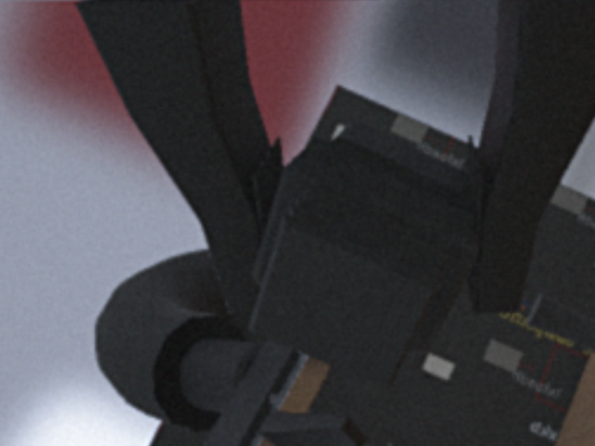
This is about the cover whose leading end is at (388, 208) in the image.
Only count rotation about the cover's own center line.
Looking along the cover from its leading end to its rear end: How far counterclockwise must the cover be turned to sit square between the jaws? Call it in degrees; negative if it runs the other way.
-23
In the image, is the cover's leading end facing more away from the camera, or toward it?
Away
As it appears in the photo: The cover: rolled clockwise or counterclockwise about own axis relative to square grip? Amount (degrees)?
Clockwise, 23°
